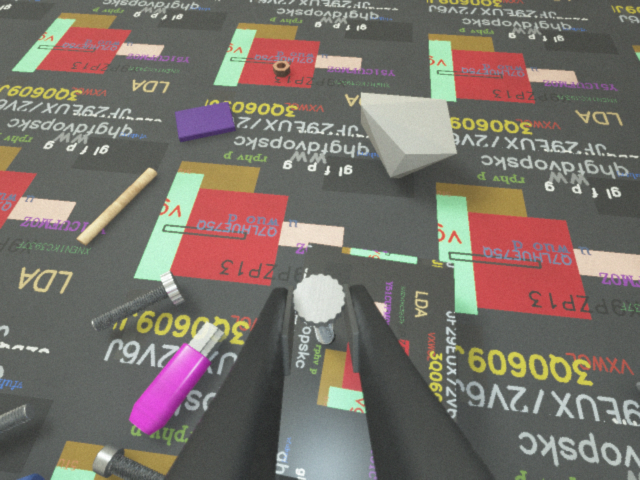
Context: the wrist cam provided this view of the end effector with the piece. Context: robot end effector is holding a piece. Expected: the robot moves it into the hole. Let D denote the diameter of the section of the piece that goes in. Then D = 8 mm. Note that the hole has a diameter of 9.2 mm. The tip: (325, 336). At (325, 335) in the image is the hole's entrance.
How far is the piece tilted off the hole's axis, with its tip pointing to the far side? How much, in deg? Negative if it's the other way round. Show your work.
If it were straight, the piece would be seen about 18° from end-on
It's seen about 18° from end-on
Its top leans 18 - 18 = 0°
Answer: 0
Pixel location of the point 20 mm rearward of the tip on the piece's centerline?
(322, 321)
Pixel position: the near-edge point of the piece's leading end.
(325, 344)
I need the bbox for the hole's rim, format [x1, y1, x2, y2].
[316, 326, 335, 345]
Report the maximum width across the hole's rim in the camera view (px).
20 px
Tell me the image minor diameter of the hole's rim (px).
19 px
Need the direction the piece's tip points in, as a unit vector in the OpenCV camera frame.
[0.06, 0.52, 0.85]
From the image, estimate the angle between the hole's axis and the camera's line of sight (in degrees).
18°
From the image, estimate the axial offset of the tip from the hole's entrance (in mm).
0.3 mm
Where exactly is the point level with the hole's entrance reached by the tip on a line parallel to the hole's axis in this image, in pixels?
(325, 336)
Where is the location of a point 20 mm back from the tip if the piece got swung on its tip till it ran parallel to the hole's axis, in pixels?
(325, 321)
